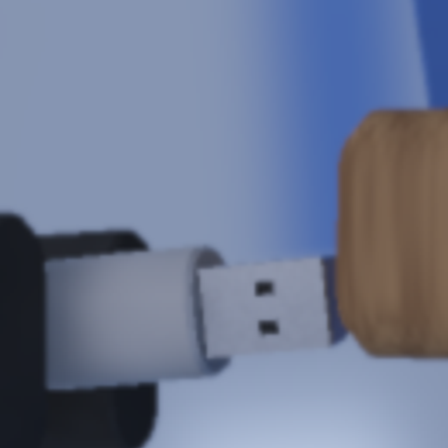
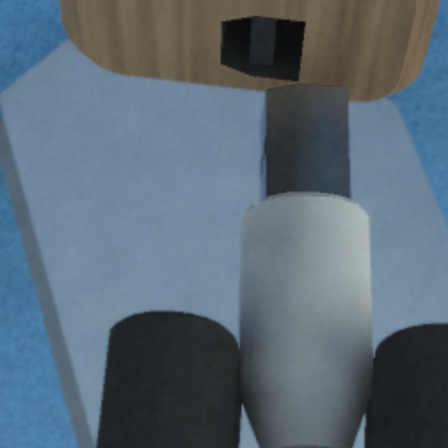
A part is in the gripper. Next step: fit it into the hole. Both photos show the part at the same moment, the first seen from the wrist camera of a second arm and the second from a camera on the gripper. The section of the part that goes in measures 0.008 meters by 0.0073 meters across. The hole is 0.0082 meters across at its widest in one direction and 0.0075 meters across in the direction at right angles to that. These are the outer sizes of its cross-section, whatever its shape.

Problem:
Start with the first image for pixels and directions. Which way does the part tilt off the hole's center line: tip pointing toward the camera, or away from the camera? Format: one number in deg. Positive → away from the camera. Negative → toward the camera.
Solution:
6.4
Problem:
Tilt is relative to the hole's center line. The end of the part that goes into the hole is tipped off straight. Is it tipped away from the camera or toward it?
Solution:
away
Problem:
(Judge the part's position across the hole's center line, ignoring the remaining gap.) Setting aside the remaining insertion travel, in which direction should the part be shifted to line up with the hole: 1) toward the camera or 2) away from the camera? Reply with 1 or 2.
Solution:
2
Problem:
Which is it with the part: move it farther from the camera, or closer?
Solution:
Move it farther from the camera, 4.2 mm.
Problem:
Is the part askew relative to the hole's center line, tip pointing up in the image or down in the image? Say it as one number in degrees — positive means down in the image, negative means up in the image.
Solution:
-6.2
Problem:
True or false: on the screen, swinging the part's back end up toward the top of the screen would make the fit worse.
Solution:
False
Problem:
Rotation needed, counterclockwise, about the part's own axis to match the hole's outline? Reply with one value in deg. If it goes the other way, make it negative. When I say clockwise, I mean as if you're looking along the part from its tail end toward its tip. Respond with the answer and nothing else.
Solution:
2.7
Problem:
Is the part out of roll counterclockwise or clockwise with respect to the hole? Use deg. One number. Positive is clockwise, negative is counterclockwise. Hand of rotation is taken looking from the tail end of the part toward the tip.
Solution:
2.7
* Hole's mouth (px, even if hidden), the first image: (391, 260)
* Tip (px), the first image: (339, 298)
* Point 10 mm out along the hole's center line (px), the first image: (292, 259)
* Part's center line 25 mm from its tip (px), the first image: (85, 322)
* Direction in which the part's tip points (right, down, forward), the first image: [0.97, -0.10, -0.22]
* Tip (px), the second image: (302, 106)
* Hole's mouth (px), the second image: (261, 48)
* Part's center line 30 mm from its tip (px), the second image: (306, 412)
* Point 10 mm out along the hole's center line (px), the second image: (249, 135)
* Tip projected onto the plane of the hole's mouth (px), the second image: (305, 78)
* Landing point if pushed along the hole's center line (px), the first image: (373, 299)
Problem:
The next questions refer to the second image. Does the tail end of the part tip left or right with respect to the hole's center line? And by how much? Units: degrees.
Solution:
Right, 6.7°
